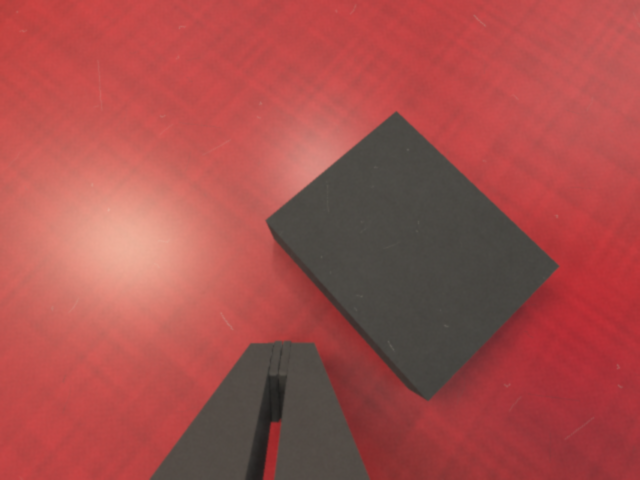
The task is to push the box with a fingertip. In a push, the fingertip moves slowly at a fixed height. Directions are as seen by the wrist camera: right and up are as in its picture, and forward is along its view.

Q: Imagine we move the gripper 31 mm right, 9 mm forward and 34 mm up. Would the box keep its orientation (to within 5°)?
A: No

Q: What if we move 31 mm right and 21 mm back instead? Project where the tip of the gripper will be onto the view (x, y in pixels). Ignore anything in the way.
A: [403, 389]

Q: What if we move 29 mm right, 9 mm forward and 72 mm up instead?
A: [374, 132]

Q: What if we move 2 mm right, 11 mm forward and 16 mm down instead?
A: [293, 401]
